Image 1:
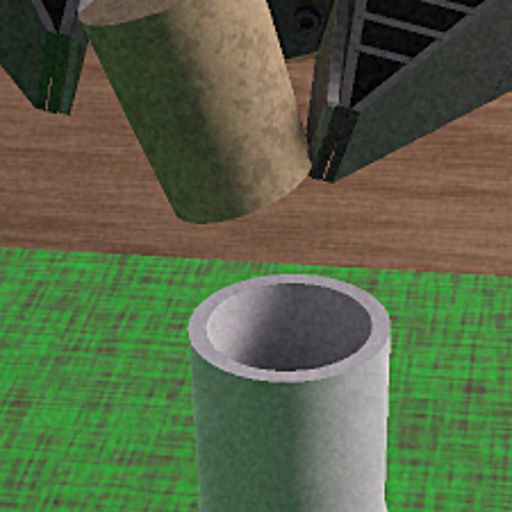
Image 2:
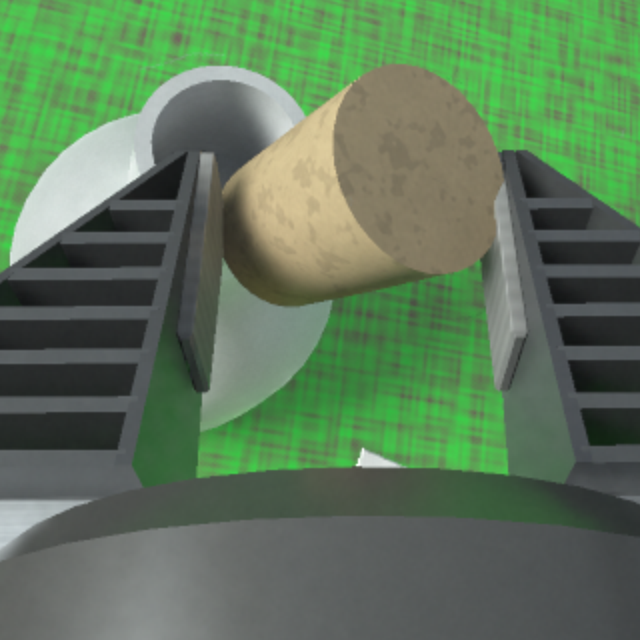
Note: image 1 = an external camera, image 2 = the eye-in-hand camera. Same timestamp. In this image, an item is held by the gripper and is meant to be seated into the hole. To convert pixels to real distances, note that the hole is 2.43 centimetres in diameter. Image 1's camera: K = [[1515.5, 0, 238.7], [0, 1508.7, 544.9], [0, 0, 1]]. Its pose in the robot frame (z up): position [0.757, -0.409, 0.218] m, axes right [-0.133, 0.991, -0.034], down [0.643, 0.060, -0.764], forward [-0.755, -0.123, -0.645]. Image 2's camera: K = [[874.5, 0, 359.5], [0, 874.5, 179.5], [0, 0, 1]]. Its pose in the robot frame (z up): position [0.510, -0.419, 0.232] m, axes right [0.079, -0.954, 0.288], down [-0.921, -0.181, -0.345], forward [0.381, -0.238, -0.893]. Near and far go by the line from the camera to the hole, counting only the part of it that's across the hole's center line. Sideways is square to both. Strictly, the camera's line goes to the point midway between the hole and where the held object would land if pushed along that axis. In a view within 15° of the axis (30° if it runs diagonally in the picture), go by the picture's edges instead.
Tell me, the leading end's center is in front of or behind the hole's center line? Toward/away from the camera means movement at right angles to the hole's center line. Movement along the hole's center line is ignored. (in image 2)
in front
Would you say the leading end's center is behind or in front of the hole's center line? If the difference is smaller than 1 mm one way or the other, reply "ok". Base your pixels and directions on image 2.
in front
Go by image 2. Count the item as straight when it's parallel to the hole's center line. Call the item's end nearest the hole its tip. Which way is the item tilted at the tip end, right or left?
Left
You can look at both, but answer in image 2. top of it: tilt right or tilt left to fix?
left
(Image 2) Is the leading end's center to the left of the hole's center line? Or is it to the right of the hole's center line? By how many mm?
13.9 mm right
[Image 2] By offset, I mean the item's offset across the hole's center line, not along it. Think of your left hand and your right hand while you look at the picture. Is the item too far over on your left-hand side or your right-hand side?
It's too far over on the right-hand side.
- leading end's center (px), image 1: (242, 183)
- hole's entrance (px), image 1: (289, 325)
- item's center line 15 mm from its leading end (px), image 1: (206, 92)
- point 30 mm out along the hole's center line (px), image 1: (286, 133)
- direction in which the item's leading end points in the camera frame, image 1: [0.34, 0.74, 0.58]
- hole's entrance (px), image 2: (227, 146)
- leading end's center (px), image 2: (285, 230)
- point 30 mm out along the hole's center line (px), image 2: (261, 61)
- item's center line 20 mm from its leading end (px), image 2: (365, 193)
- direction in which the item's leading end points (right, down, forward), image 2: [-0.57, 0.28, 0.77]
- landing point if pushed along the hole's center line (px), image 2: (267, 256)
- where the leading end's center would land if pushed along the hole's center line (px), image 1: (245, 264)
